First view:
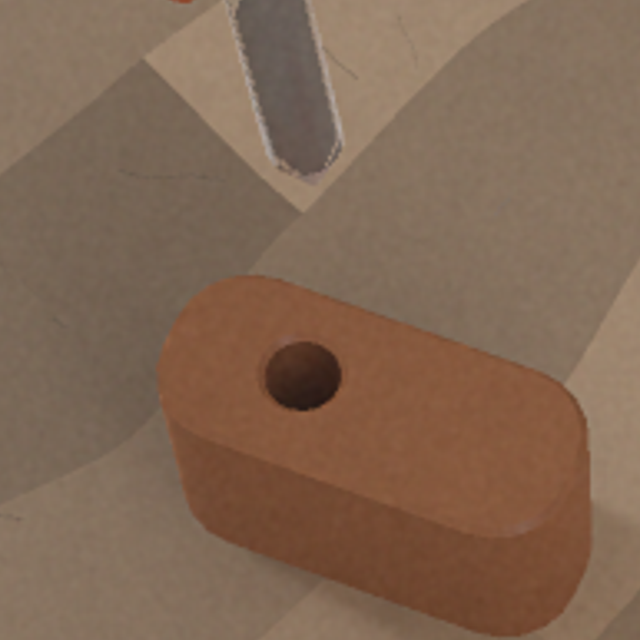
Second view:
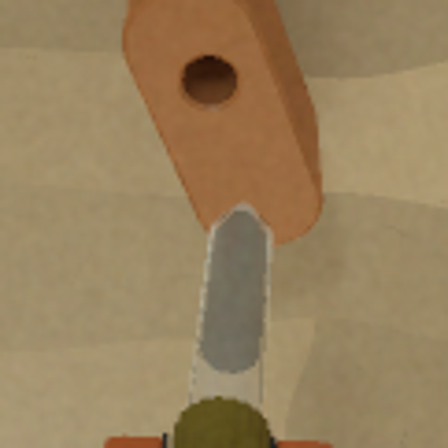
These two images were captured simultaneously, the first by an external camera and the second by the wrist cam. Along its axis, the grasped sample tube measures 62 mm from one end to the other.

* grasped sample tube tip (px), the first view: (313, 176)
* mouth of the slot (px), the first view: (302, 372)
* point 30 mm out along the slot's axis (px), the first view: (281, 252)
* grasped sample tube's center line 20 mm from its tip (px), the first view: (289, 84)
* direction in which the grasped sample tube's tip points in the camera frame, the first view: [0.05, 0.33, 0.94]
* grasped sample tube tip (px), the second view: (243, 208)
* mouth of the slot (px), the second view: (209, 83)
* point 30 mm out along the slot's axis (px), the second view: (203, 172)
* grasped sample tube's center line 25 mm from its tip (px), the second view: (234, 306)
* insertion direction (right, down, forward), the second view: [0.00, -0.59, 0.81]
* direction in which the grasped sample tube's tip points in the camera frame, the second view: [0.04, -0.56, 0.83]
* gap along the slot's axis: 39.6 mm
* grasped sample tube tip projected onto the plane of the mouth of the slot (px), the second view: (245, 85)
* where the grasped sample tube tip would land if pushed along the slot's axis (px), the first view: (339, 341)
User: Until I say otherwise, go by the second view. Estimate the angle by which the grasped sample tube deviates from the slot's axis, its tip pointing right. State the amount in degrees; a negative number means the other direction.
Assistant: 2
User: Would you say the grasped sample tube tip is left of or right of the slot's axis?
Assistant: right
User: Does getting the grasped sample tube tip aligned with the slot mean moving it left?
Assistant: yes
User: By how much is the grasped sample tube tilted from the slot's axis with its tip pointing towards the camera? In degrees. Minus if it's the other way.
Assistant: -2
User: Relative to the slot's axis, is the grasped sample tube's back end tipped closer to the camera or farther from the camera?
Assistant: closer
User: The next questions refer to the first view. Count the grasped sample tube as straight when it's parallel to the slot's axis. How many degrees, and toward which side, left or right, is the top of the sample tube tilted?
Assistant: 3 degrees, left
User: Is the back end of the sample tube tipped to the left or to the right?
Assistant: left
